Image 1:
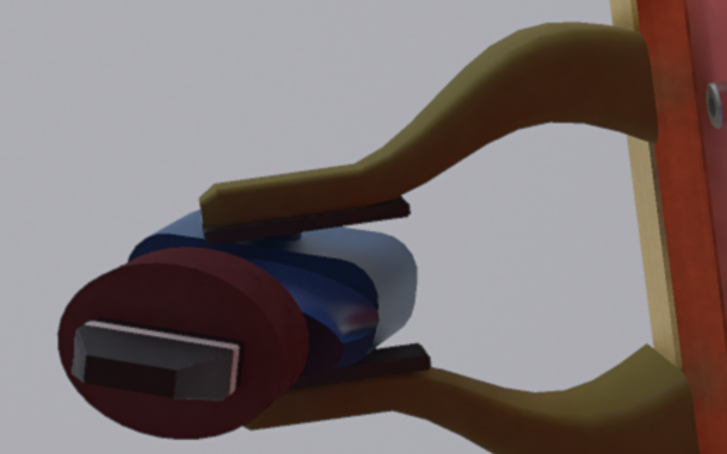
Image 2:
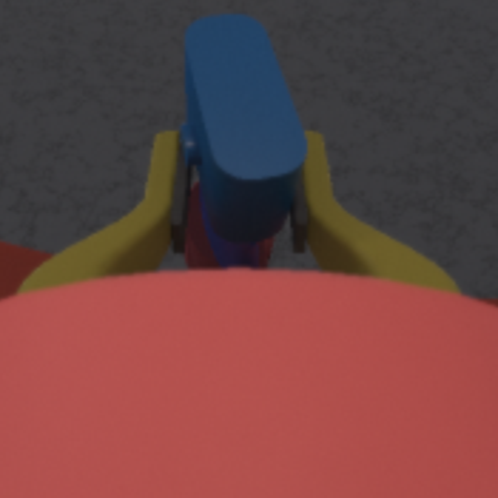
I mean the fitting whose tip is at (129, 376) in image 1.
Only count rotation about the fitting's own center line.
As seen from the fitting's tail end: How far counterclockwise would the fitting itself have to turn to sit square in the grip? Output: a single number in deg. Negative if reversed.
-13
